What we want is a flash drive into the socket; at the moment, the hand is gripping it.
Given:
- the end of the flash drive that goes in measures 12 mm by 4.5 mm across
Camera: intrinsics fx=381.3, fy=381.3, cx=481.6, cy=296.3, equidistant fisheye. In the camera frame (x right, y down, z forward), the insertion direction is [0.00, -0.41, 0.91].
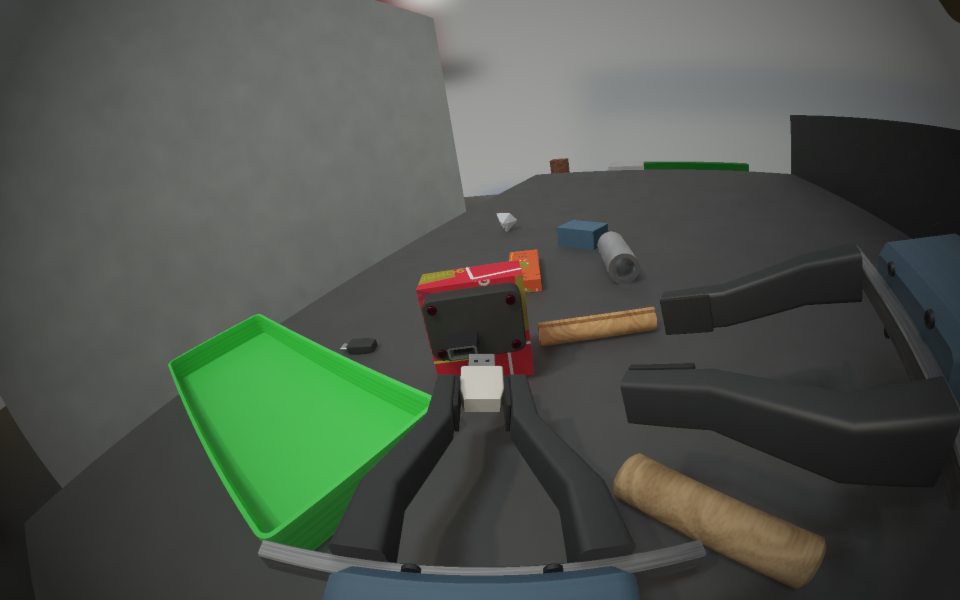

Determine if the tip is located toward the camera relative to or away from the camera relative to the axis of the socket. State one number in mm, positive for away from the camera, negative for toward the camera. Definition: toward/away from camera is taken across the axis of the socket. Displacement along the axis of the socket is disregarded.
-1.9

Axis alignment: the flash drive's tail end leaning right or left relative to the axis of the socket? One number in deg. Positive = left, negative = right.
-1

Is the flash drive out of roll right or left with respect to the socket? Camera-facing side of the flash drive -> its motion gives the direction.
Right

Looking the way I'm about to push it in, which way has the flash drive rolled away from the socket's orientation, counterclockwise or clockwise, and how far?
Clockwise, 9°.

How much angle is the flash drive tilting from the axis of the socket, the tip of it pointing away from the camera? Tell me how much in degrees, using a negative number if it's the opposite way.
-5

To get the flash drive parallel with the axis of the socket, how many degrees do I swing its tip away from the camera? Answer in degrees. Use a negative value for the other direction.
5

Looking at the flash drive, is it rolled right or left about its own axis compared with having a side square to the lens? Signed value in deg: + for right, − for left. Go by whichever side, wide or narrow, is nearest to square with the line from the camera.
0

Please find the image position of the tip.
x=481, y=357

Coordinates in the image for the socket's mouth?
x=462, y=352

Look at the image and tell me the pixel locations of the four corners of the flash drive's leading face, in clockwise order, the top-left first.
x=469, y=353, x=494, y=353, x=494, y=360, x=469, y=360

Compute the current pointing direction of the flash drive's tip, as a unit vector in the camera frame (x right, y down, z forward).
[-0.01, -0.48, 0.87]

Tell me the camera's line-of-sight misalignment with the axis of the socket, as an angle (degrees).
33

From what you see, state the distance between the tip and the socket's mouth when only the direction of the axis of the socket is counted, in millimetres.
6.1

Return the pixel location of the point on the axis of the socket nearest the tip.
x=462, y=359

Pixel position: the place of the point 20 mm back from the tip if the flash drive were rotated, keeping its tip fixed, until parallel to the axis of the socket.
x=481, y=382

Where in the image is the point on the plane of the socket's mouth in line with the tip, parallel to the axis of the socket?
x=481, y=350
